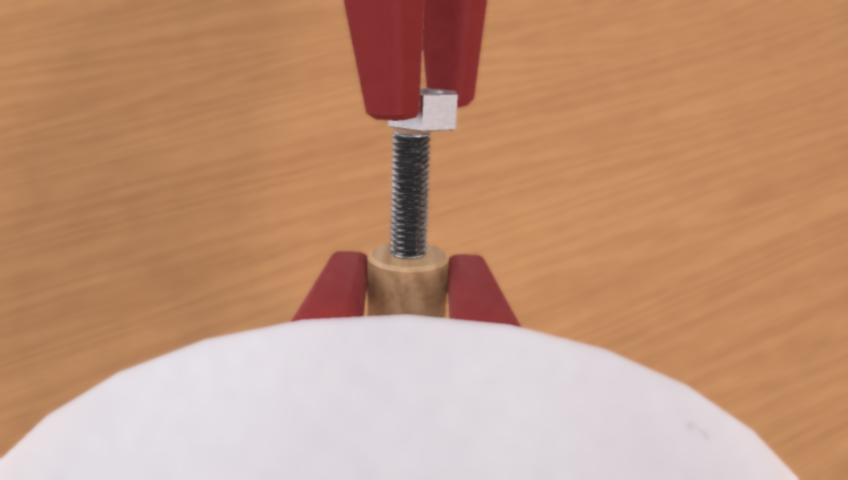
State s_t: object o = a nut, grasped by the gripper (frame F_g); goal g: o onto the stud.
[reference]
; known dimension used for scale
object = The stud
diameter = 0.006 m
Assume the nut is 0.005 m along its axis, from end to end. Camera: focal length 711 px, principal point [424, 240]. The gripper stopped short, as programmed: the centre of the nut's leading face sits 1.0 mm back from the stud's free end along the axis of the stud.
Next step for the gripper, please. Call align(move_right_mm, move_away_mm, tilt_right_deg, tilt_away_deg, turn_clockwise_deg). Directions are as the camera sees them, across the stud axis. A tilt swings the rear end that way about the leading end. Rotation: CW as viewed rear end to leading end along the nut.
align(-1.5, 1.6, -1, -1, 0)
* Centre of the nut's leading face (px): [421, 126]
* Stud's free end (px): [411, 131]
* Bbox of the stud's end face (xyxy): [392, 127, 430, 134]
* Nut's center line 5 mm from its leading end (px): [423, 92]
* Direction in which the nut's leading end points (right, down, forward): [-0.05, 0.95, 0.30]
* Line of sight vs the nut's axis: 81 deg
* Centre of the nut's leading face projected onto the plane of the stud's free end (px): [421, 133]
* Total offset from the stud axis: 2.2 mm
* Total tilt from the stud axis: 2 deg
